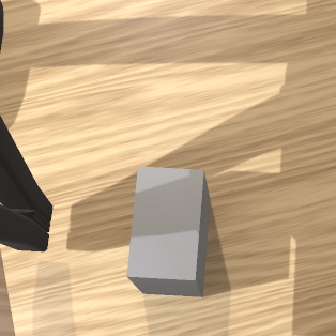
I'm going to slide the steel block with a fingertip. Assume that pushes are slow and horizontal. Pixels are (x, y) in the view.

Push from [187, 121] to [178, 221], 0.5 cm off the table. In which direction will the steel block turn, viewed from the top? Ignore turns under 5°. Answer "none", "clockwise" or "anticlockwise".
none
